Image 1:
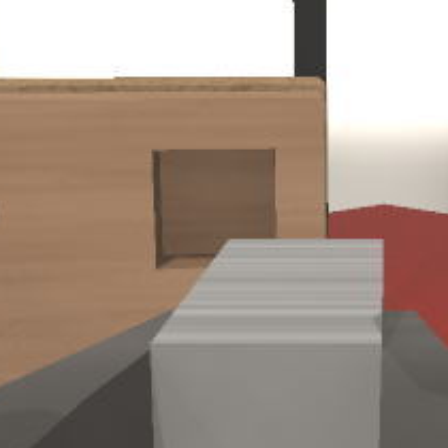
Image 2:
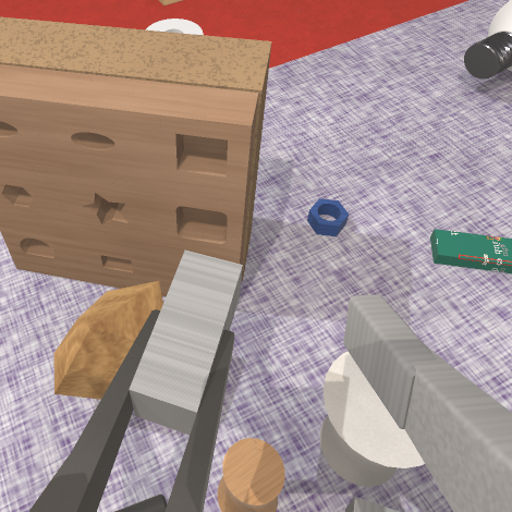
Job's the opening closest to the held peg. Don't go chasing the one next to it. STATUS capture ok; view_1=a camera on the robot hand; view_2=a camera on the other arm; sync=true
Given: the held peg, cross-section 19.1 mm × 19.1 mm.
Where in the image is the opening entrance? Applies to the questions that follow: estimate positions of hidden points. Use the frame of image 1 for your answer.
(215, 209)

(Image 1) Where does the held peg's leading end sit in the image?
(307, 314)

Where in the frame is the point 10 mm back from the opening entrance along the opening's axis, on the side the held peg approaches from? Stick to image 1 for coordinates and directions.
(212, 219)

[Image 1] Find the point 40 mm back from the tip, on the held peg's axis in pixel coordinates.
(277, 421)

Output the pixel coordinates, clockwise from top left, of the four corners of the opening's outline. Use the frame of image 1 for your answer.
(151, 150), (274, 148), (276, 267), (156, 269)

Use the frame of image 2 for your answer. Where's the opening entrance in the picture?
(201, 155)

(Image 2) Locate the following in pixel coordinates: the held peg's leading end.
(212, 274)

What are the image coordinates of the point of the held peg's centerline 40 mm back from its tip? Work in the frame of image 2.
(173, 386)

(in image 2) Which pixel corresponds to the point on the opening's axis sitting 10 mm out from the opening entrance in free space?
(196, 174)

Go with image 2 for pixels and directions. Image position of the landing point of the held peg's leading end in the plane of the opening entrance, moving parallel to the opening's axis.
(235, 171)

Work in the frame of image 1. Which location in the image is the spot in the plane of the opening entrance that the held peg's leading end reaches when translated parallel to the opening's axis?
(297, 243)

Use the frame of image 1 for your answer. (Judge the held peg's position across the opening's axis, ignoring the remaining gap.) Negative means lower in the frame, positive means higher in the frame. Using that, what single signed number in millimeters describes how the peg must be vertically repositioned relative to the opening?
+6 mm

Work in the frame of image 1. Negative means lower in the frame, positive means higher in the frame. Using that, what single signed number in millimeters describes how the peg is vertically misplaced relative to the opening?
-6 mm

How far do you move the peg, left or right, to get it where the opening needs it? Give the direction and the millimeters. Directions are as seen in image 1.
13 mm left

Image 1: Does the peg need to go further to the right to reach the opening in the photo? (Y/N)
N

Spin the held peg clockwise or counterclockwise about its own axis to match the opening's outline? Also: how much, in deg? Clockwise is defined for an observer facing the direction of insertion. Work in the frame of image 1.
0 deg

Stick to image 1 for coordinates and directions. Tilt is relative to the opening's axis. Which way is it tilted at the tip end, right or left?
right

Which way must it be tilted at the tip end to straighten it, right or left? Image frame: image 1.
left

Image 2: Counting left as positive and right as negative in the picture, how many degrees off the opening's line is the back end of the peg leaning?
6°
